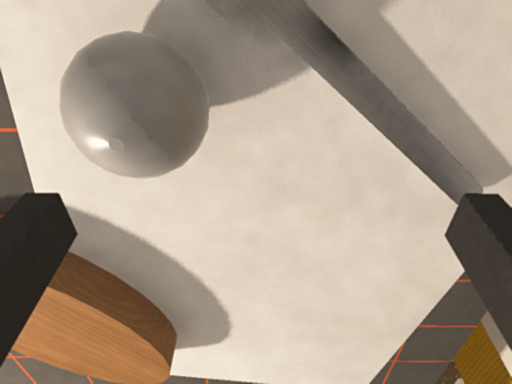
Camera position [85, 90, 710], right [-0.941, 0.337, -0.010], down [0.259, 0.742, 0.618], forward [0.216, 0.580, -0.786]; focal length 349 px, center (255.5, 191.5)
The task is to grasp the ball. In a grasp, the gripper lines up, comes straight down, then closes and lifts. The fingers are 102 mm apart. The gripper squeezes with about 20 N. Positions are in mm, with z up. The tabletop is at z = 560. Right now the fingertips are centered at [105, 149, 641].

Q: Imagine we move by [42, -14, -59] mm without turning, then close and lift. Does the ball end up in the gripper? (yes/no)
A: yes
